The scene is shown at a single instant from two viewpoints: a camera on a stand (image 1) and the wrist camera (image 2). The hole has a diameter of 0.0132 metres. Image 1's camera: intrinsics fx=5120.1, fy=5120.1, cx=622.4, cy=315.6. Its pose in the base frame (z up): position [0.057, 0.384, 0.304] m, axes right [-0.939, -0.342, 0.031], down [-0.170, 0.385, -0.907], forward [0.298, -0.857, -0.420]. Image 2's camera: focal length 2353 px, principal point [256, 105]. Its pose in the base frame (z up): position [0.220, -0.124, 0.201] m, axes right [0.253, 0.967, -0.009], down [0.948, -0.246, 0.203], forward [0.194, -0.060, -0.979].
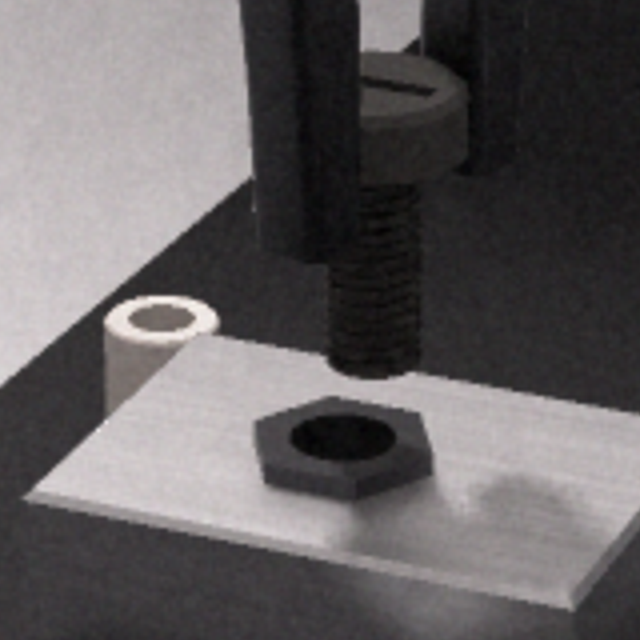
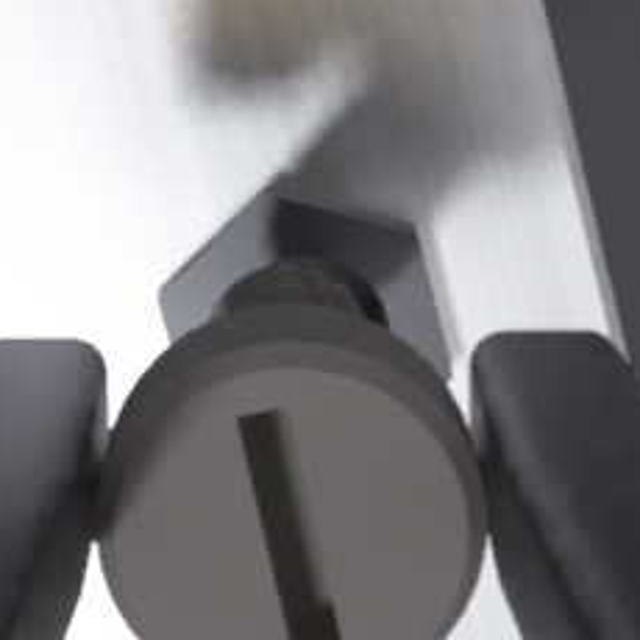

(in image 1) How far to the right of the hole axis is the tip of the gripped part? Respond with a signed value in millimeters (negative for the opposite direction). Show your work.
Tip at [373, 361], hole at [343, 437]
Gap along the axis ≈ 10.8 mm
Pushed straight in, it lands at [372, 440]
Its miss has a component of 29.1 px right
Scale that way ≈ 8.2 px/mm
Offset = 29.1 / 8.2 = 3.5 mm
So: 3.5
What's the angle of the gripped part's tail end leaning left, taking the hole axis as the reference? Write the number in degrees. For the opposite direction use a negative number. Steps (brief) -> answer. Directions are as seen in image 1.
Tip at [373, 361]
30 mm back along its center line: [372, 132]
If it were straight, that would be at [375, 132]
The difference has a component of 3.0 px left
At about 8.43 px/mm, that's 3.0 / 8.43 = 0.4 mm
Its tail end leans asin(0.4 / 30) = 1° that way, so its tip points right
So: 1
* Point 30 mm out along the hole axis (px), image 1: [345, 212]
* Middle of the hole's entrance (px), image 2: [305, 338]
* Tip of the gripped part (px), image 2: [286, 339]
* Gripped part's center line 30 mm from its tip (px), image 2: [290, 495]
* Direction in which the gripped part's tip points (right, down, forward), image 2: [0.01, -0.21, 0.98]
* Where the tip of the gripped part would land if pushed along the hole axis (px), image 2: [285, 297]
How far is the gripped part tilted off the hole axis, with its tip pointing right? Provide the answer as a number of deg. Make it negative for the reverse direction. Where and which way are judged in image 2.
0
